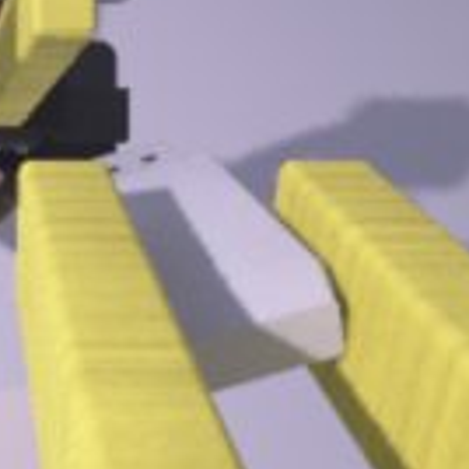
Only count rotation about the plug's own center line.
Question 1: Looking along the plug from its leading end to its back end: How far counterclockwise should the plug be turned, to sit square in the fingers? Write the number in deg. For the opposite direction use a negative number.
17
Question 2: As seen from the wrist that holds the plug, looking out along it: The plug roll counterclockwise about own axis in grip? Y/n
Yes
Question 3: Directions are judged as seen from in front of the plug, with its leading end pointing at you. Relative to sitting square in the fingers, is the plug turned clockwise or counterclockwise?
Clockwise
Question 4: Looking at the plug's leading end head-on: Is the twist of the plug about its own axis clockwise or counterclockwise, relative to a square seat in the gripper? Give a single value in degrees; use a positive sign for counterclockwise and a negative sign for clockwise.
-17
